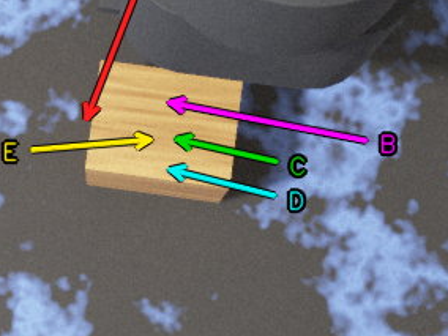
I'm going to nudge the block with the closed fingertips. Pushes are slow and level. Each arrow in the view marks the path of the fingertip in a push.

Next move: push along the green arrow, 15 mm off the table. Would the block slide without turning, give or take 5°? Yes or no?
Yes
